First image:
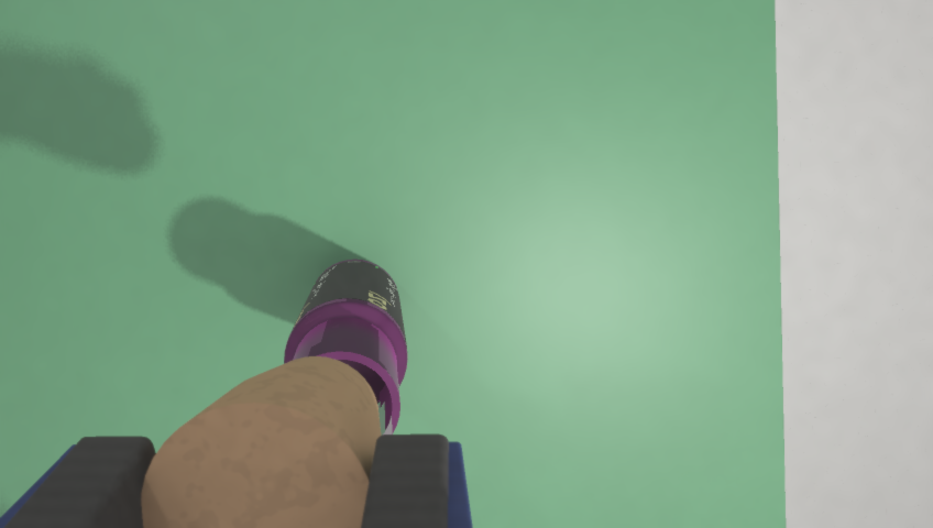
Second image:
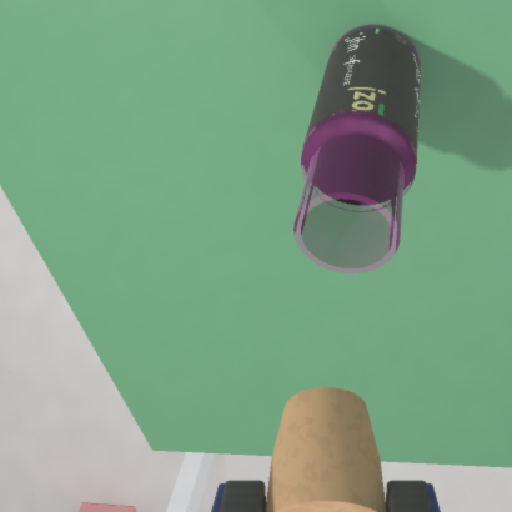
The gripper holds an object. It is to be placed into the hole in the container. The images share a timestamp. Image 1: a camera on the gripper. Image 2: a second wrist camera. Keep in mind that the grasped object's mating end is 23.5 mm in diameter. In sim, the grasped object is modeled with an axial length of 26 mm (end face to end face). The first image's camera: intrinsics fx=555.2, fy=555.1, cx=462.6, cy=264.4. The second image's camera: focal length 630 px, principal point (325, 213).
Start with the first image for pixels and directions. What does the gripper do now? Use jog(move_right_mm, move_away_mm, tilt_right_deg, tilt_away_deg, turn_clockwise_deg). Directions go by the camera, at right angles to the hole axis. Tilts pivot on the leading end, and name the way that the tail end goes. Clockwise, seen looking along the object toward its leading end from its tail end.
jog(3.8, 17.7, 8, 2, 0)
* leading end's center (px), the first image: (317, 415)
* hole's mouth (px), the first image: (339, 409)
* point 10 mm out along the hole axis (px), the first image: (336, 430)
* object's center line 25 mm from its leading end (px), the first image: (260, 509)
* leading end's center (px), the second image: (325, 409)
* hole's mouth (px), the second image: (346, 235)
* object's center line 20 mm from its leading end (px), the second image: (325, 497)
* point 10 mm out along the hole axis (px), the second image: (342, 261)
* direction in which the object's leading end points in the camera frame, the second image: [0.00, -0.68, 0.73]
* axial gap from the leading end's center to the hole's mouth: 40.1 mm
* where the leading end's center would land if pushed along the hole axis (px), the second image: (345, 284)
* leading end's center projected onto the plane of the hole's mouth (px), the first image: (336, 333)
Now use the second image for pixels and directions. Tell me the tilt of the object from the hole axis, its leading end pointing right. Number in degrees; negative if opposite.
-8
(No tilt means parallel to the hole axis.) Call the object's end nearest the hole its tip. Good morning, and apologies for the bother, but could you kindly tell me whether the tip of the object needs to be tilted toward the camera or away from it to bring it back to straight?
Away
